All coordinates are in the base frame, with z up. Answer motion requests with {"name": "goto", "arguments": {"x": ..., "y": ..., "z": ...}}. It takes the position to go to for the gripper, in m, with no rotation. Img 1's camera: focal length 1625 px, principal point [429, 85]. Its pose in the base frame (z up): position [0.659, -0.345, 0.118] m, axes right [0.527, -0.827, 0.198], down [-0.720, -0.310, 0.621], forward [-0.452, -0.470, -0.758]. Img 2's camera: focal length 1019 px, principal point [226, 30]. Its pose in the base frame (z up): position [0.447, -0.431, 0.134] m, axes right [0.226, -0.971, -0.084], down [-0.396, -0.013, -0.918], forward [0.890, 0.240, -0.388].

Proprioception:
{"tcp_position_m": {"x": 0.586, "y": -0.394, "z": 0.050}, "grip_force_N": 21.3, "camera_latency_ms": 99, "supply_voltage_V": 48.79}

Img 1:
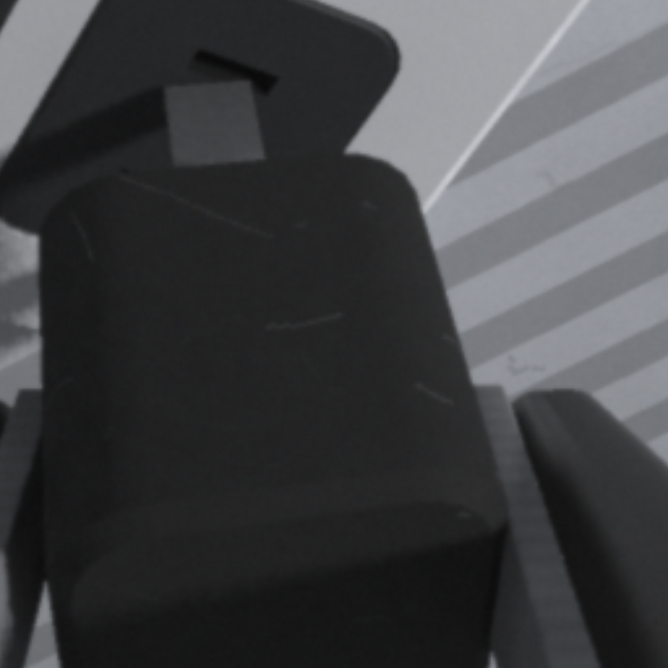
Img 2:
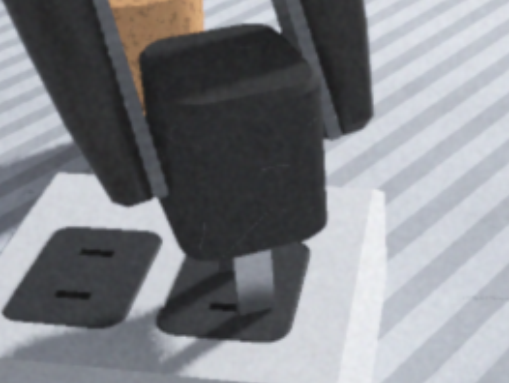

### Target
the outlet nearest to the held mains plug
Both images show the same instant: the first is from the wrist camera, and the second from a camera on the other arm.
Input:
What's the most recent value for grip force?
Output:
21.3 N
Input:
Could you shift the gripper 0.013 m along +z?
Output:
{"name": "goto", "arguments": {"x": 0.586, "y": -0.394, "z": 0.063}}
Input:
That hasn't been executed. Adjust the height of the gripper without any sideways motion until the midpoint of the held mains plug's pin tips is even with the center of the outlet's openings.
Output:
{"name": "goto", "arguments": {"x": 0.586, "y": -0.394, "z": 0.050}}
